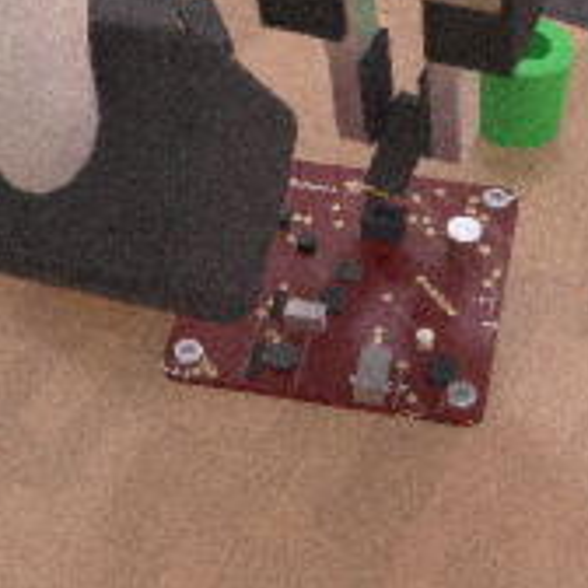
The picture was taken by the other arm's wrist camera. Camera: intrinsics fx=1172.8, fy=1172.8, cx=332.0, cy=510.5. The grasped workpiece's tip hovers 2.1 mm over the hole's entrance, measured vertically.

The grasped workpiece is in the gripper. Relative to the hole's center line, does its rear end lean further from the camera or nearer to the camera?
Further

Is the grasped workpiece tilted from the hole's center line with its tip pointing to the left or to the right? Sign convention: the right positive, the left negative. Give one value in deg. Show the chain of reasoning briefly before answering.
Tip at (376, 204)
20 mm back along its center line: (408, 126)
If it were straight, that would be at (378, 133)
The difference has a component of 29.8 px to the right
At about 4.81 px/mm, that's 29.8 / 4.81 = 6.2 mm
Its rear end leans asin(6.2 / 20) = 18° that way, so its tip points to the left
So: -18
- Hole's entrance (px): (383, 213)
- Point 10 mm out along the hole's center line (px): (385, 179)
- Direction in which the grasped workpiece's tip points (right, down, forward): [-0.31, 0.63, 0.72]
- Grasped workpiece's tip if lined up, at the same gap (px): (384, 206)
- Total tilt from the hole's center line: 21°
